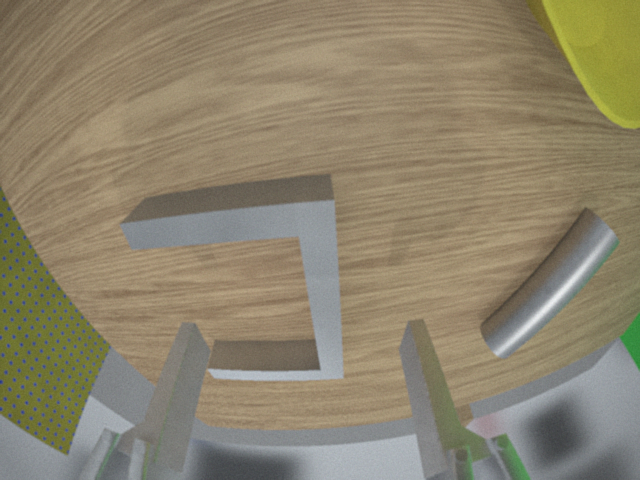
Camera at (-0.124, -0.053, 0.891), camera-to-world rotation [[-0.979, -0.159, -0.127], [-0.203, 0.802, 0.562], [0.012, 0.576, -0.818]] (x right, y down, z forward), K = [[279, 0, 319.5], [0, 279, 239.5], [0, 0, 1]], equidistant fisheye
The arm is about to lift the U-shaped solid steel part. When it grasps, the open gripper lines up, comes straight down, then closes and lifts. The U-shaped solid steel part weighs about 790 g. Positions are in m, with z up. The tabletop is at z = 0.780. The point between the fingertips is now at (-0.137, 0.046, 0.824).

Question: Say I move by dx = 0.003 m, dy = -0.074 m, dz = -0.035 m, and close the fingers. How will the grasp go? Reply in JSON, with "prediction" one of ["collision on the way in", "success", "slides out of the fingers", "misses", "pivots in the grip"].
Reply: {"prediction": "misses"}
